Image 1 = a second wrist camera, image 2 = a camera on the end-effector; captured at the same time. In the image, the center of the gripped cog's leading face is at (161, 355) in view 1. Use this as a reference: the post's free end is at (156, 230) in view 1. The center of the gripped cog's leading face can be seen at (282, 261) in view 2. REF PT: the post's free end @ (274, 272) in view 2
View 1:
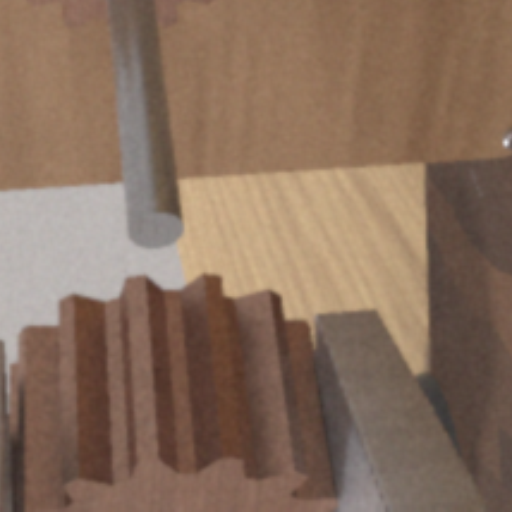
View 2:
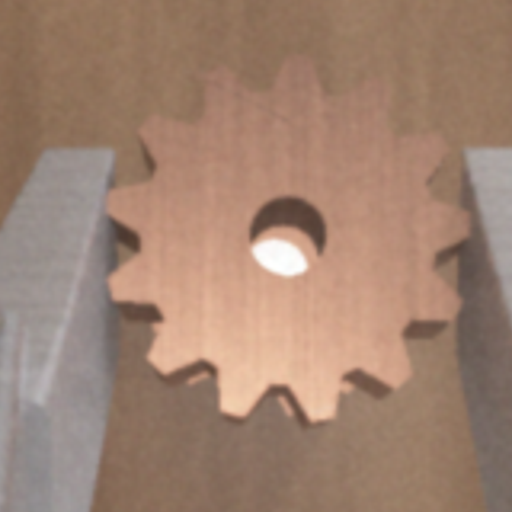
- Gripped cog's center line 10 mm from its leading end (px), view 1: (170, 463)
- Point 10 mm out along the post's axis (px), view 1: (165, 319)
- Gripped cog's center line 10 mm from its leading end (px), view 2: (286, 245)
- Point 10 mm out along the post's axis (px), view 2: (274, 267)
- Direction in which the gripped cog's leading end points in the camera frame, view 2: [-0.03, 0.22, 0.97]
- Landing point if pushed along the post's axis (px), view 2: (282, 268)
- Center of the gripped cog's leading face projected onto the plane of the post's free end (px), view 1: (149, 233)

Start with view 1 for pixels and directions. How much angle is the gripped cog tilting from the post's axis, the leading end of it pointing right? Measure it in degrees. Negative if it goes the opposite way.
1

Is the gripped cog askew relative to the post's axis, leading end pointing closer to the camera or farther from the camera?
Closer

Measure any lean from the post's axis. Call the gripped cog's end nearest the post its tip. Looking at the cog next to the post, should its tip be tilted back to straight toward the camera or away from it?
Its tip should be tilted back away from the camera.

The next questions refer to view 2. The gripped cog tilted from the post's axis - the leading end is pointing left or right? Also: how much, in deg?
1° left
